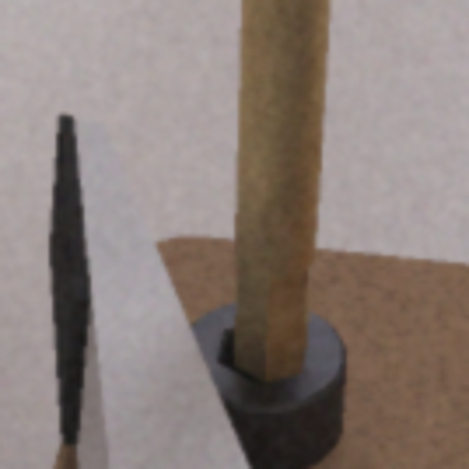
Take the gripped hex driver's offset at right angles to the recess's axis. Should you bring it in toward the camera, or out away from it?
Out away from it
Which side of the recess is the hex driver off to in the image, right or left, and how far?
Right, 0.6 mm
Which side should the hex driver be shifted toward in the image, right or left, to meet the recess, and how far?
Left, 0.6 mm
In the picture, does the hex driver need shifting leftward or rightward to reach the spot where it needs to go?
It needs shifting leftward.
